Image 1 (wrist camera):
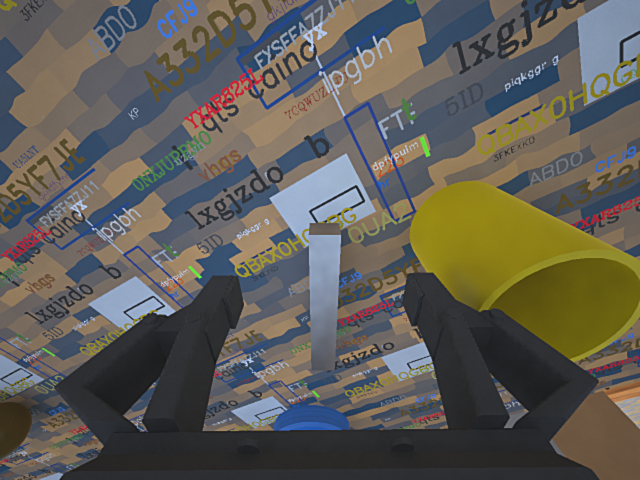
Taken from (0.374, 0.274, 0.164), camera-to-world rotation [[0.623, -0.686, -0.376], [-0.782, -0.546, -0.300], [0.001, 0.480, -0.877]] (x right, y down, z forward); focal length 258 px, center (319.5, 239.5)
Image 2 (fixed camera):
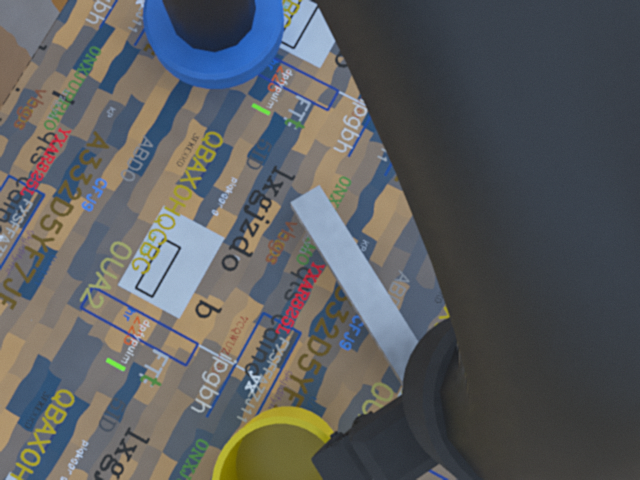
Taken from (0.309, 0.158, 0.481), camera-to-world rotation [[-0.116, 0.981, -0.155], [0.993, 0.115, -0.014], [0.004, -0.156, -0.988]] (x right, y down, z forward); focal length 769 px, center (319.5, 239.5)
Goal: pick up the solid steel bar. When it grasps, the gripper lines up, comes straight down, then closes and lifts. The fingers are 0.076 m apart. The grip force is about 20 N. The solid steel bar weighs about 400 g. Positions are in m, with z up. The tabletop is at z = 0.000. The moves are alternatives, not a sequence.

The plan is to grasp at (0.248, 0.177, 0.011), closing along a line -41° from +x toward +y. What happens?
It's held firmly, and lifts cleanly.

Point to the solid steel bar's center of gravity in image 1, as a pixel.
(323, 305)

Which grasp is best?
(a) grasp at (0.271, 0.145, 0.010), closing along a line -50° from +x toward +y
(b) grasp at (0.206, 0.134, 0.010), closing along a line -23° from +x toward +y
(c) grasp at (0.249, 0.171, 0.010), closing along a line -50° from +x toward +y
(c)

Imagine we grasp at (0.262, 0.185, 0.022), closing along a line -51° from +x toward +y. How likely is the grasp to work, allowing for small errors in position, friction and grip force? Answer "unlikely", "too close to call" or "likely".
unlikely

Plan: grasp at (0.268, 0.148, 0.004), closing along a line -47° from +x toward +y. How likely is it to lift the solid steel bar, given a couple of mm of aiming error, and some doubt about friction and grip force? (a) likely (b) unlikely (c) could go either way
b

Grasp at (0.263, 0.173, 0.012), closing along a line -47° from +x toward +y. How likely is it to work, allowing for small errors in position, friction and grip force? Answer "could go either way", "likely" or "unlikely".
likely

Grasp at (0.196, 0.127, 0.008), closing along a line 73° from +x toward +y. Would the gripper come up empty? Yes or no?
Yes

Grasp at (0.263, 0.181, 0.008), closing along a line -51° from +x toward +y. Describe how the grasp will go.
It's held firmly, and lifts cleanly.

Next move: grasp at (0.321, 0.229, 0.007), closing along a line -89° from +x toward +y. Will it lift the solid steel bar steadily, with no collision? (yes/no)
no
